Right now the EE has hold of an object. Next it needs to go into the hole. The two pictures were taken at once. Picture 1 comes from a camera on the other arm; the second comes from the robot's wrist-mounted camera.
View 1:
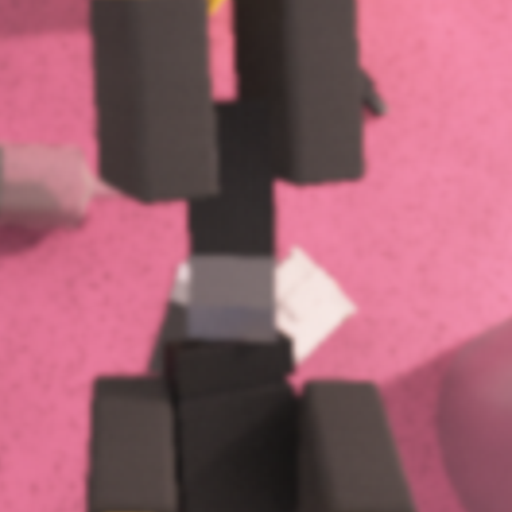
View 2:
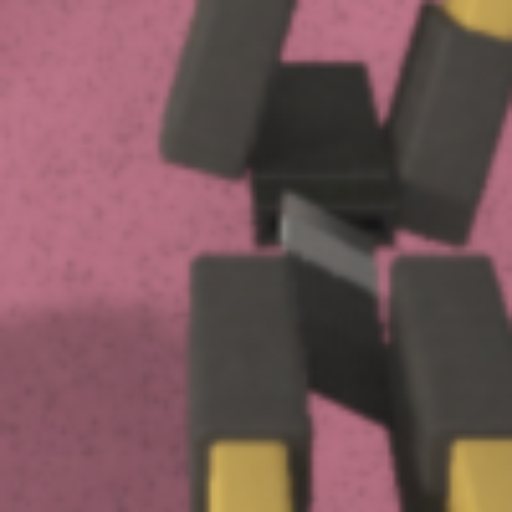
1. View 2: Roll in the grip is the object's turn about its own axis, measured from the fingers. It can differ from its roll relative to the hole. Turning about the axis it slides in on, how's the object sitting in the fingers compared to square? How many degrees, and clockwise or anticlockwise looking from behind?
29 degrees clockwise
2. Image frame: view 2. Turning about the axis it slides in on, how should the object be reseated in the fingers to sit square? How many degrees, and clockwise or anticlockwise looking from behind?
29 degrees anticlockwise
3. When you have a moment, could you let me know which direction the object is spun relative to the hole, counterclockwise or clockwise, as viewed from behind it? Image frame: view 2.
Clockwise
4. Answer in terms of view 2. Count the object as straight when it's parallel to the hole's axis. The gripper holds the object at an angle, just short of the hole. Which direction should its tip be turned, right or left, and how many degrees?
Left, 3 degrees
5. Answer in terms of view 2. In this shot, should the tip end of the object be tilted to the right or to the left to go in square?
It should be tilted to the left.
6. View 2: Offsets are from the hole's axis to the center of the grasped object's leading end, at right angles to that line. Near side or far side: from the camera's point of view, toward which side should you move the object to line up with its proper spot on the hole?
Far side
